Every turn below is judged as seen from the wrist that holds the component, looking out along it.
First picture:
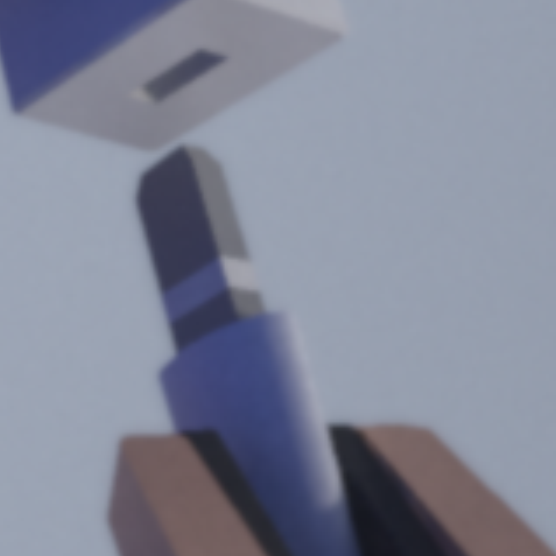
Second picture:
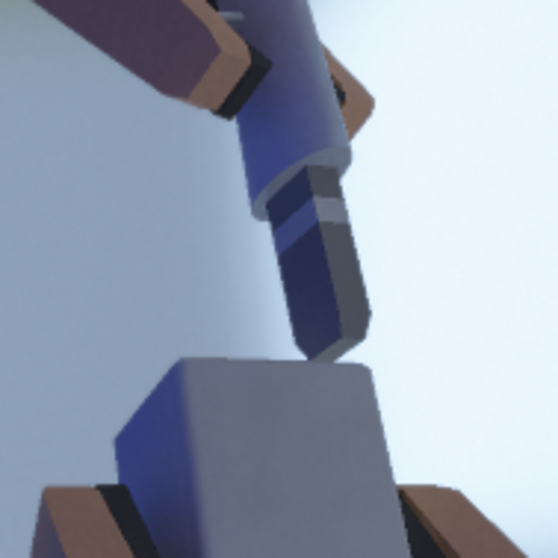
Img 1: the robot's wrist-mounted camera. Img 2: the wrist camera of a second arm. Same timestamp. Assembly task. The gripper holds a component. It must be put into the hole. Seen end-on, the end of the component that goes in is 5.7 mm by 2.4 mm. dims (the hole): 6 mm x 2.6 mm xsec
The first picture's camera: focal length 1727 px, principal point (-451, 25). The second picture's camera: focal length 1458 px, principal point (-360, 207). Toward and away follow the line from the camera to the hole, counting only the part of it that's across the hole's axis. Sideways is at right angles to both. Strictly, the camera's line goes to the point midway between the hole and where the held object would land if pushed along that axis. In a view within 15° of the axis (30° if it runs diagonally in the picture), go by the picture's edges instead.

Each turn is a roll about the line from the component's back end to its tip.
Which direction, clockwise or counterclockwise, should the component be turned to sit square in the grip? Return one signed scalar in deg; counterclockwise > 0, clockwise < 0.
21
